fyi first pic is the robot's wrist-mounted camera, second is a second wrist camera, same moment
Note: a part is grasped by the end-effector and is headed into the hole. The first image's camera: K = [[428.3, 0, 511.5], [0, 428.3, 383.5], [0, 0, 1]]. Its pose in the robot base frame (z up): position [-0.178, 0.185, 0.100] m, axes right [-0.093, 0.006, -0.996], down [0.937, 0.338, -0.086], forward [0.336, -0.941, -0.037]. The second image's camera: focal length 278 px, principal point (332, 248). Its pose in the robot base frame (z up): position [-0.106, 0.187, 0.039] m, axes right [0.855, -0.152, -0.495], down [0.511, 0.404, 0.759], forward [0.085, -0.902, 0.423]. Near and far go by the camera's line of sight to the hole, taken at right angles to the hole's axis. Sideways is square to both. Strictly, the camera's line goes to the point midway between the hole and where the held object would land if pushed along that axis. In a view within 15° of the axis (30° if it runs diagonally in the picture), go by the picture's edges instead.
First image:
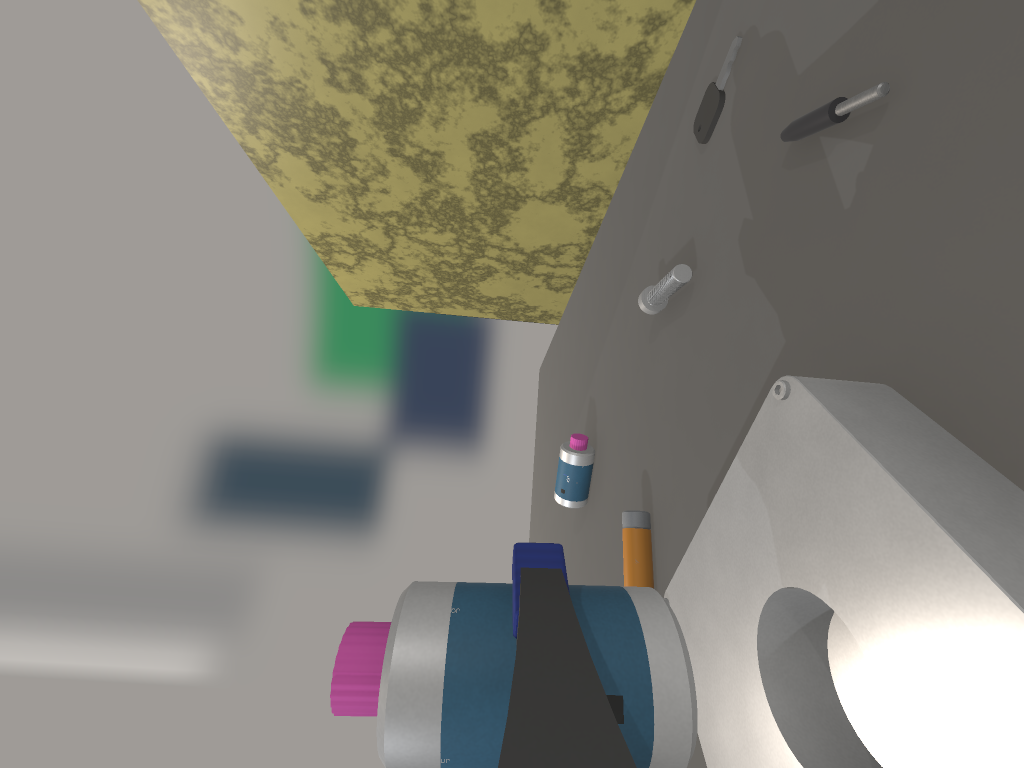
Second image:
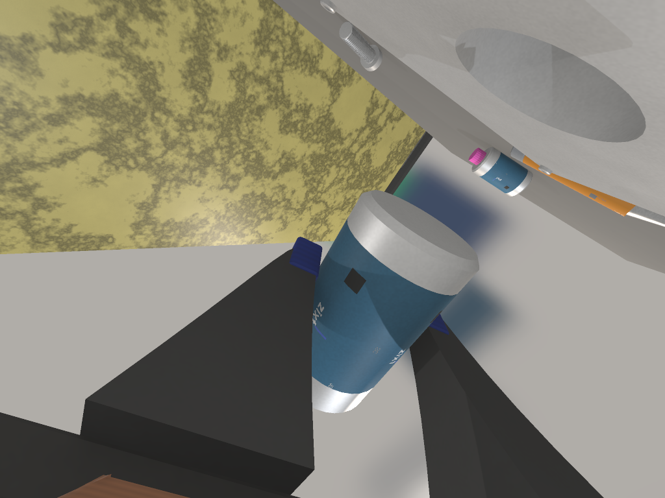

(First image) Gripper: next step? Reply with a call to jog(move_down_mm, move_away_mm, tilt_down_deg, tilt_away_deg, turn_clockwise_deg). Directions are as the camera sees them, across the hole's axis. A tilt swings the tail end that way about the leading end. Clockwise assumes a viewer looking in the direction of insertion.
jog(0.0, 2.7, -2, -2, 0)
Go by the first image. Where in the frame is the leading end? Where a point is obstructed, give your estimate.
(665, 672)
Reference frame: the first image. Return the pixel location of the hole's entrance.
(809, 681)
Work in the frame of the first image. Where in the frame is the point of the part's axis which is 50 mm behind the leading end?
(458, 668)
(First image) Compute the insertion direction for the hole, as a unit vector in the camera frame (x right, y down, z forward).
[1.00, 0.09, 0.04]
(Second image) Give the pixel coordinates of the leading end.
(423, 221)
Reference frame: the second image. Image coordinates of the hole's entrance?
(536, 90)
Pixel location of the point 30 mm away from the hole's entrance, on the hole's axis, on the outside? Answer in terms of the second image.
(446, 201)
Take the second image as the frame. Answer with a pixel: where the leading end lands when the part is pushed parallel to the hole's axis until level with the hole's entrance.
(532, 84)
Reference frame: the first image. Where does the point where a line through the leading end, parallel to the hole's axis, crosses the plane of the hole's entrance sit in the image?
(816, 681)
